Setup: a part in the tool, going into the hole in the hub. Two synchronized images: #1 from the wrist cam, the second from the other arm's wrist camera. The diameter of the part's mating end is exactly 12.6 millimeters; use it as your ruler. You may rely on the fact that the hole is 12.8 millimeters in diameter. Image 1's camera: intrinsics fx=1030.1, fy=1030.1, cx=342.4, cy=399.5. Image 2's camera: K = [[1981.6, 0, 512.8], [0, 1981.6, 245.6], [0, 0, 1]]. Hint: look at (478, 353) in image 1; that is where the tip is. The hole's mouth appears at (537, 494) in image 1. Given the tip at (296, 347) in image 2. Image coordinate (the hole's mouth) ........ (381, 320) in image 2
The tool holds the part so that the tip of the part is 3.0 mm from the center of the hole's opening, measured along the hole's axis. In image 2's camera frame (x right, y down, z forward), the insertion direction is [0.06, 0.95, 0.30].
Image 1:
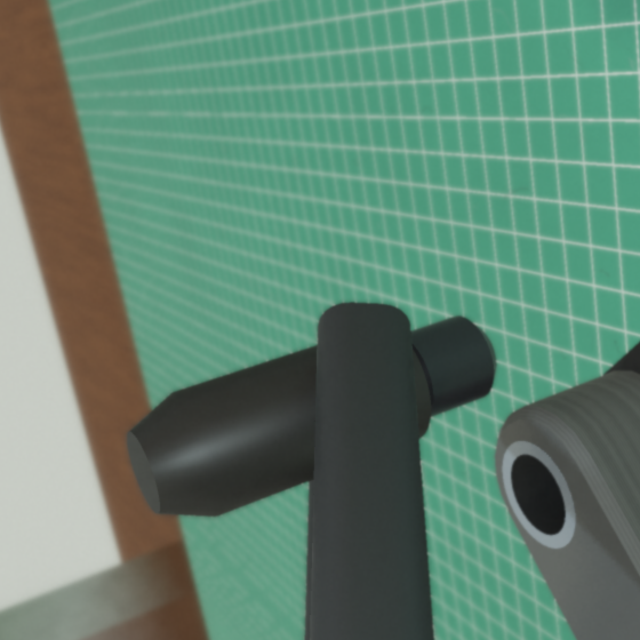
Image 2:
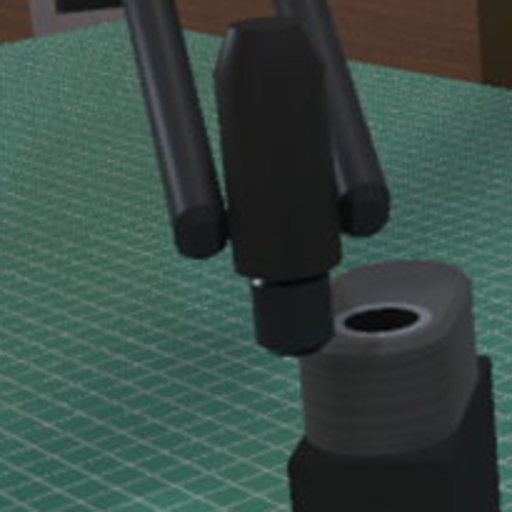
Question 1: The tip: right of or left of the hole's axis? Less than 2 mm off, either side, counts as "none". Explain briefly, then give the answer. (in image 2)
Tip at (296, 347), hole at (381, 320)
Gap along the axis ≈ 3.0 mm
Pushed straight in, it lands at (298, 365)
Its miss has a component of 86.8 px left
Scale that way ≈ 6.17 px/mm
Offset = 86.8 / 6.17 = 14.1 mm
Answer: left
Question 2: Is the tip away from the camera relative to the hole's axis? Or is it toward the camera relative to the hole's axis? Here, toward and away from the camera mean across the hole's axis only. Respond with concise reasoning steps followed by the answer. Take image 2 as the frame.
Image 2: tip at (296, 347), hole at (381, 320)
Image 1: tip at (478, 353), hole at (537, 494)
Let g be the gap along the axis, d the offset away from image 2's camera, and s the offset to the right in image 2
s ≈ -14.1 mm
In image 2 it looks -3.2 mm out along the axis: 0.95 g + 0.33 d + 0.01 s = -3.2
In image 1 it looks -22.0 mm across the axis (down is positive): 0.93 d + 0.37 s = -22.0
Solving: g = 3.0 mm, d = -18.0 mm
Answer: toward
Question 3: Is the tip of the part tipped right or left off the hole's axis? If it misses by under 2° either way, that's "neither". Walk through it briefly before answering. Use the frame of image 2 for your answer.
Tip at (296, 347)
50 mm back along its center line: (265, 35)
If it were straight, that would be at (265, 35)
The difference has a component of 0.0 px right
At about 6.7 px/mm, that's 0.0 / 6.7 = 0.0 mm
Its back end leans asin(0.0 / 50) = 0° that way
Answer: neither
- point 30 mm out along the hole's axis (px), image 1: (364, 569)
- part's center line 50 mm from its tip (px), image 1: (156, 468)
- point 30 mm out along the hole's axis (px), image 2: (366, 146)
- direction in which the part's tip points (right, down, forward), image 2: [0.06, 0.95, 0.30]
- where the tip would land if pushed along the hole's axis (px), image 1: (495, 347)
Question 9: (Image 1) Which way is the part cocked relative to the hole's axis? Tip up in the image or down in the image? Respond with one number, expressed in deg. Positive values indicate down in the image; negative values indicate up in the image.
0
